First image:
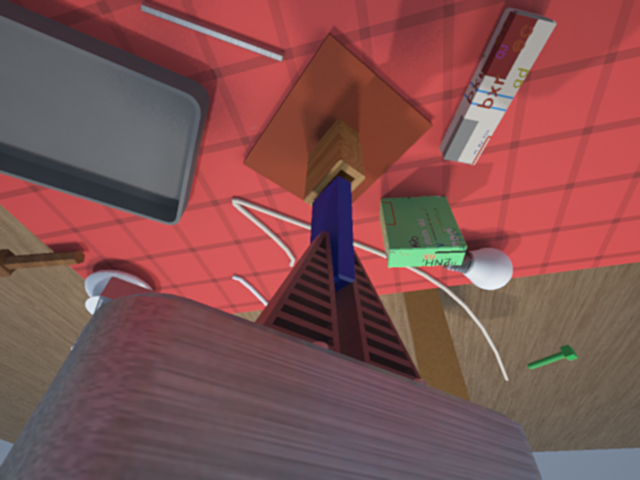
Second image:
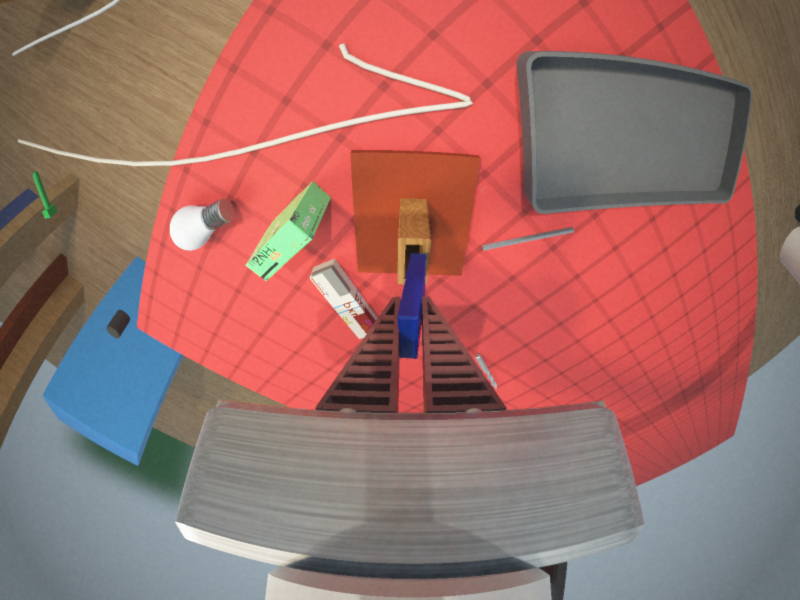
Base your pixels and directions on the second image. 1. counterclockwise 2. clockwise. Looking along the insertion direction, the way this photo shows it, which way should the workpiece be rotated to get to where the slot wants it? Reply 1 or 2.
2

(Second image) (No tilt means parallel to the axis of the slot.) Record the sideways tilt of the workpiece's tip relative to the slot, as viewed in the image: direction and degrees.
Right, 5.4°

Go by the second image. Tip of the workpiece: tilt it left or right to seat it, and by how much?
Left by 5.4°

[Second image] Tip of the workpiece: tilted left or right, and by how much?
Right by 5.4°

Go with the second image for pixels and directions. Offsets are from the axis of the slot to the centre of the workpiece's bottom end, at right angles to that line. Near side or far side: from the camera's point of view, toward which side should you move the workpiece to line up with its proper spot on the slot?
Near side

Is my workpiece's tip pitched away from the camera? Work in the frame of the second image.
Yes.

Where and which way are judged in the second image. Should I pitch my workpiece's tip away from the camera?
No.

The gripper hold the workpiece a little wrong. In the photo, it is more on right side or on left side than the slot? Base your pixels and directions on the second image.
Right side

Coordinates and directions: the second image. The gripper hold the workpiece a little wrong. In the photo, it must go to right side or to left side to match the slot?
Left side

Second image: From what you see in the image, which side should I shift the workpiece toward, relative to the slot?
The left
